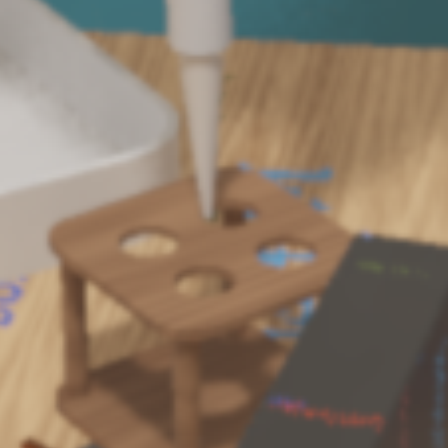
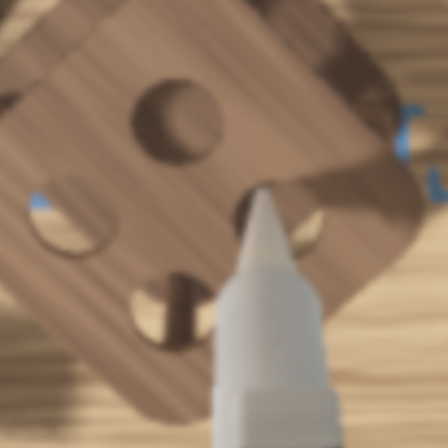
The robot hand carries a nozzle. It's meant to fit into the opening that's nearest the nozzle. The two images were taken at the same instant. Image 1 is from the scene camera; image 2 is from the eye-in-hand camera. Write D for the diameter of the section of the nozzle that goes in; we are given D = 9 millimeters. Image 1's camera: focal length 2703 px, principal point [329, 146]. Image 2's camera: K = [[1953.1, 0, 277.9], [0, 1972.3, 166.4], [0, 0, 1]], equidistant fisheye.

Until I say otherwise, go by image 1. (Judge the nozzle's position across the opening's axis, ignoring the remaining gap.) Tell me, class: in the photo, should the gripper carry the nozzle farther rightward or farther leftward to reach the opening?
It should carry it farther rightward.

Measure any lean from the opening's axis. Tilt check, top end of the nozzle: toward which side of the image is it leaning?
Left

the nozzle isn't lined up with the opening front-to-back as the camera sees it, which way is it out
forward, toward the camera
